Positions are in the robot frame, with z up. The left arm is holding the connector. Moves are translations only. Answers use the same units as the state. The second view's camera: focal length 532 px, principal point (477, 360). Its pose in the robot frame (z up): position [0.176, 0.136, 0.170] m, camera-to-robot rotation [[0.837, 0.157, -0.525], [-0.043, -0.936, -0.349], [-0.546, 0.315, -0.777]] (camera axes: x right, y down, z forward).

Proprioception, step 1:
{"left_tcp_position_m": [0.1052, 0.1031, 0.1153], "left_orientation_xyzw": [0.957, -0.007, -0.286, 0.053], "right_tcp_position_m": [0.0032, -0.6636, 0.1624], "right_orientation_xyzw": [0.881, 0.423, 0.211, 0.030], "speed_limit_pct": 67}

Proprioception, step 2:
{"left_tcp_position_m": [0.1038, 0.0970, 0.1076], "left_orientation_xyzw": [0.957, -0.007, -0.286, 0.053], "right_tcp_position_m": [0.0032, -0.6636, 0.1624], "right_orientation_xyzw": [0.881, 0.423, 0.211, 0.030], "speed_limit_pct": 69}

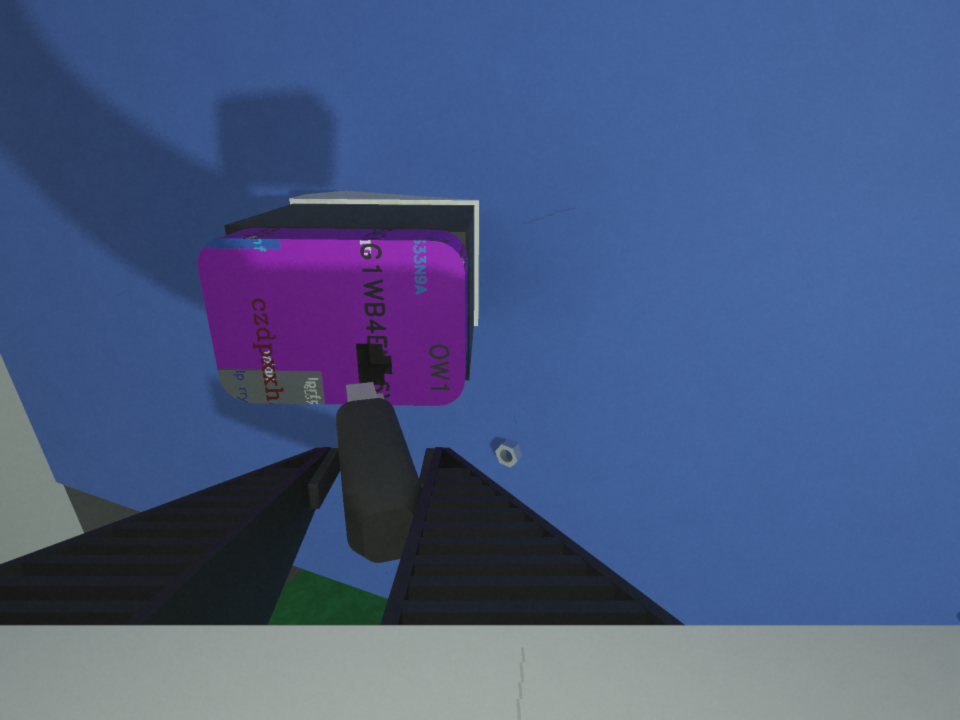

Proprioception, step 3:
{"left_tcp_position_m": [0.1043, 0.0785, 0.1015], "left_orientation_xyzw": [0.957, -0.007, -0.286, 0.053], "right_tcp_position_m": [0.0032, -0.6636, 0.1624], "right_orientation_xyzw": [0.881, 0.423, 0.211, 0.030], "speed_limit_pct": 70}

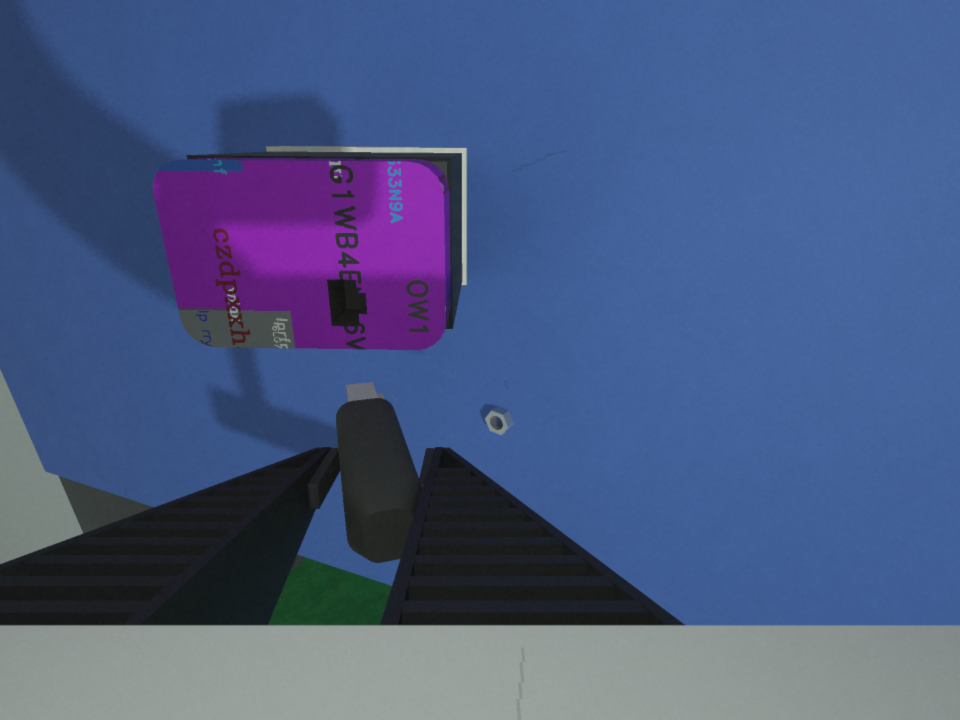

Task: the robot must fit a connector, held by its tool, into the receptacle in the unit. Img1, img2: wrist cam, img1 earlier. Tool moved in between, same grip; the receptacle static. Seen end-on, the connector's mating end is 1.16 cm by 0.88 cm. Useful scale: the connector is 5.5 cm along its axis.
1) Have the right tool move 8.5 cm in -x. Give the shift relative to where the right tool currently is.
[-0.0850, 0.0000, 0.0000]
